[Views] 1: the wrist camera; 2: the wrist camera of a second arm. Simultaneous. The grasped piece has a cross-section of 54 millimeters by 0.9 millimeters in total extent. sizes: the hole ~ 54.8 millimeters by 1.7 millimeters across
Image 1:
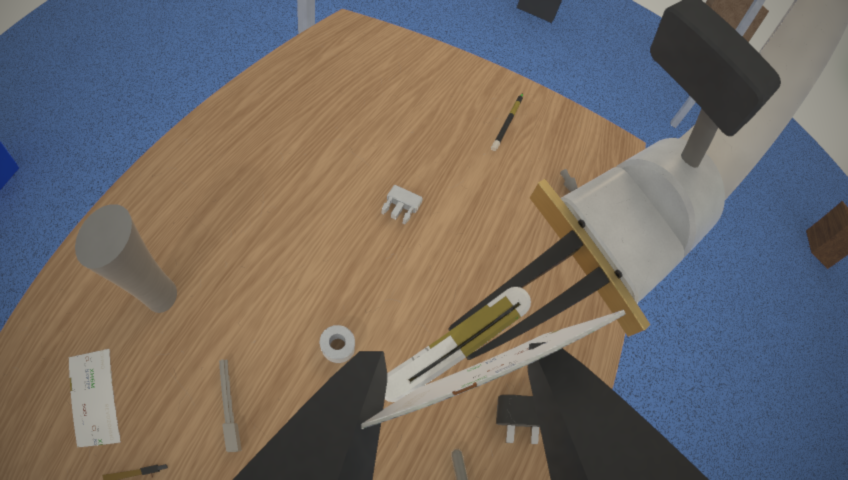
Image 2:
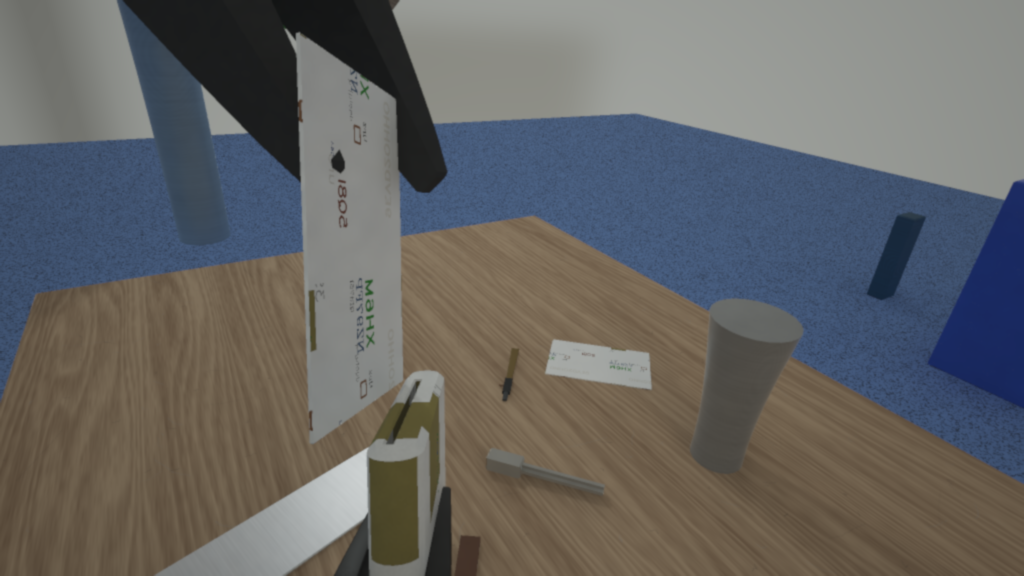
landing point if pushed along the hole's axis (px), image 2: [365, 407]
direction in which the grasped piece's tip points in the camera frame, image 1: [0.14, 0.30, 0.94]
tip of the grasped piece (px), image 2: [365, 406]
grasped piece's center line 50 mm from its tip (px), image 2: [360, 217]
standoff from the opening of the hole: 0 mm
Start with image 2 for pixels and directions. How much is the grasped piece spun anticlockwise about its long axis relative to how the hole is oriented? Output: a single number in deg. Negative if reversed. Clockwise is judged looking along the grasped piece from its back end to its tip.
-12
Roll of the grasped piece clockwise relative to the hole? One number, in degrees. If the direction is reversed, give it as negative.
12
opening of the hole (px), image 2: [406, 405]
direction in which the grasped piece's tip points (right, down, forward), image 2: [0.00, 1.00, 0.09]
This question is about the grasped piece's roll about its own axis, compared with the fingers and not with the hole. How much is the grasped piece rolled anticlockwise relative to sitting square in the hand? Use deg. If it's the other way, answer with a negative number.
20
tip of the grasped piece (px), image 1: [482, 363]
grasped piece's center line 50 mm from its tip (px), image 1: [486, 368]
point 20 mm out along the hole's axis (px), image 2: [404, 331]
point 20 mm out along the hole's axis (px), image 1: [463, 341]
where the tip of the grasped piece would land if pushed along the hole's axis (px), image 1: [482, 363]
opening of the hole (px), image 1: [465, 343]
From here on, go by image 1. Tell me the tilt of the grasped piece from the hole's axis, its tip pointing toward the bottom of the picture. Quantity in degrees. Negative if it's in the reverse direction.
0
